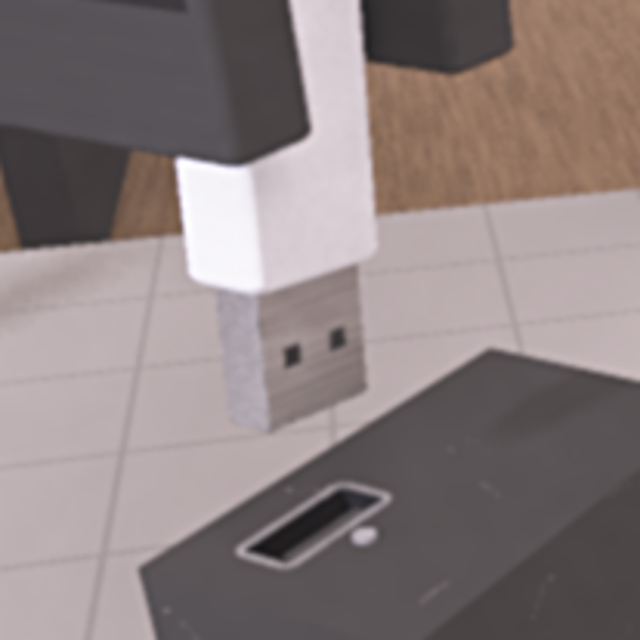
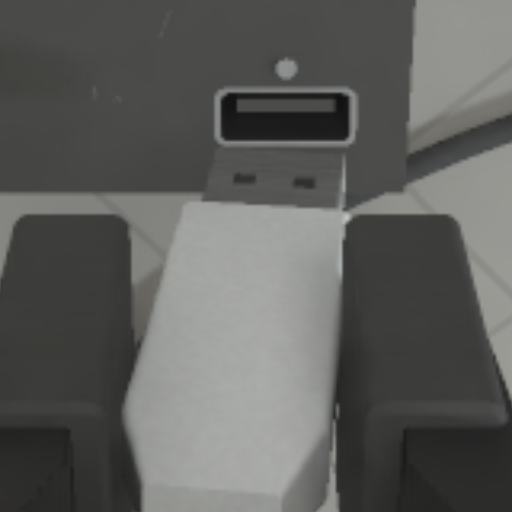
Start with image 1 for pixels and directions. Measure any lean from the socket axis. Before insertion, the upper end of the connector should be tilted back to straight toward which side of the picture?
Left
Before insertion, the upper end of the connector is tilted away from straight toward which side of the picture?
Right
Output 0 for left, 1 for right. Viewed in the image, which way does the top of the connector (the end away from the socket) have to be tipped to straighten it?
0
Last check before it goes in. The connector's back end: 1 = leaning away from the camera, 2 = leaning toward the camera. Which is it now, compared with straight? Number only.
1
